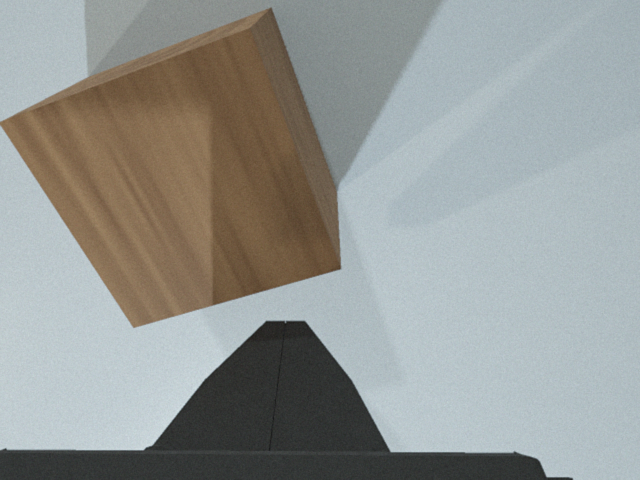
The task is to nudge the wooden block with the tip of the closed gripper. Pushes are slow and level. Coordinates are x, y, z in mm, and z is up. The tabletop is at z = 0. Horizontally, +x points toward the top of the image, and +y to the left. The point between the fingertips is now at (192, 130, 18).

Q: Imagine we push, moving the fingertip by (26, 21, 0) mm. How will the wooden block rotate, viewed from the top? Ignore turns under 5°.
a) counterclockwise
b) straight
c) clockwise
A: c
